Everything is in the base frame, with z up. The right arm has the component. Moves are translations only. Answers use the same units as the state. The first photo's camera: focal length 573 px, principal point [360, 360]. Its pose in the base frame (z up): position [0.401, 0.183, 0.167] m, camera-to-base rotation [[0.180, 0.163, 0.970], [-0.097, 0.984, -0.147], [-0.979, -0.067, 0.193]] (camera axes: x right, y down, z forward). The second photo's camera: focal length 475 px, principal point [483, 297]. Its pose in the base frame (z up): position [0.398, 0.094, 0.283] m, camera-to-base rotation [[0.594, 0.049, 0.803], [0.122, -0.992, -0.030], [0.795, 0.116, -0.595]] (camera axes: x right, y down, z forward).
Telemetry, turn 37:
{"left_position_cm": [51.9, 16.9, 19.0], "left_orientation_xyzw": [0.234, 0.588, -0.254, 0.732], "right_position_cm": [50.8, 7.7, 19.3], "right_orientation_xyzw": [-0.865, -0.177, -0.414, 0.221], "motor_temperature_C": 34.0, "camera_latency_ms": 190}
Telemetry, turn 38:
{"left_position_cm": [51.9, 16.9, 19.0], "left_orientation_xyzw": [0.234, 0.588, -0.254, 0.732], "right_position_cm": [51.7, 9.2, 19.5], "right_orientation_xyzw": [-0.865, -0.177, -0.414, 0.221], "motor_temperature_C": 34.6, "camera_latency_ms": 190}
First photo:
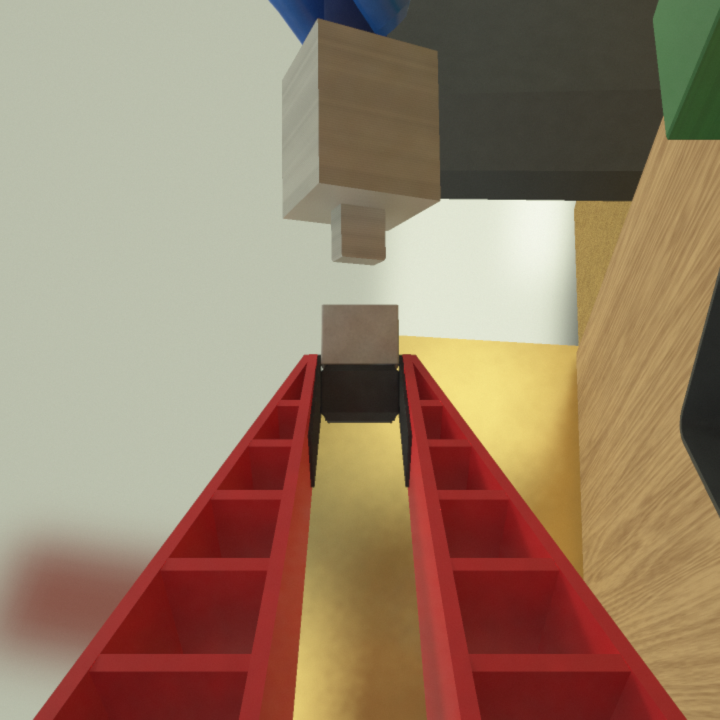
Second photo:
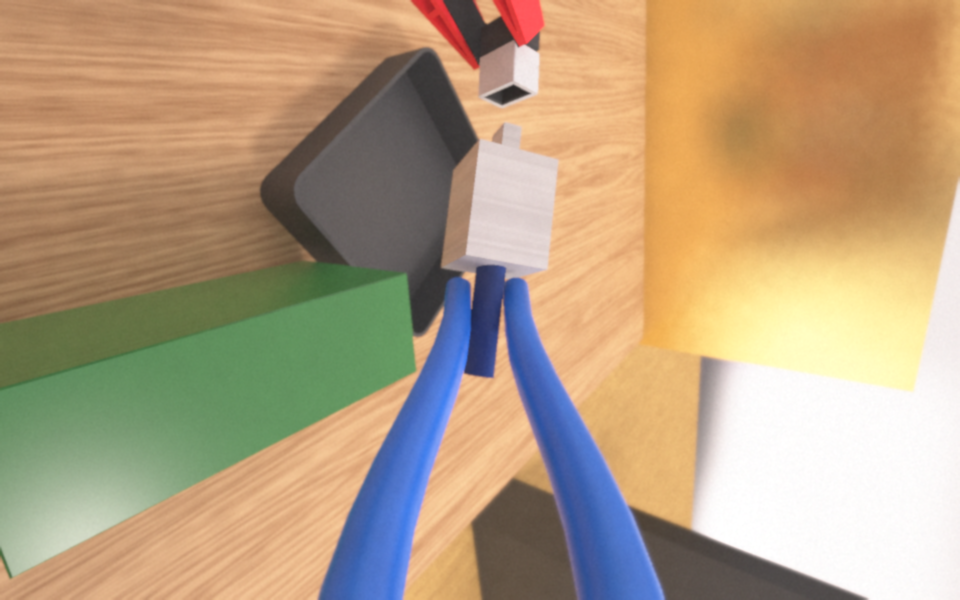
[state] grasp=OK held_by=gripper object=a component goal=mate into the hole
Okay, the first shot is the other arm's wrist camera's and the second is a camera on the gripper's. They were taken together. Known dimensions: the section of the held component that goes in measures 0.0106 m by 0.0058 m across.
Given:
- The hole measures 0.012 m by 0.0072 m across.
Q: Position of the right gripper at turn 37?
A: [50.8, 7.7, 19.3]
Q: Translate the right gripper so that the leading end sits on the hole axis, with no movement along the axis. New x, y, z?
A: [51.7, 9.2, 19.5]
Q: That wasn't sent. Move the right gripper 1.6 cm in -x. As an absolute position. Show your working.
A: Now at [51.7, 9.2, 19.5]
Move by [-1.6, 0.0, 0.0]
x: 51.7 - 1.6 = 50.1
y: 9.2 + 0.0 = 9.2
z: 19.5 + 0.0 = 19.5
So: [50.1, 9.2, 19.5]
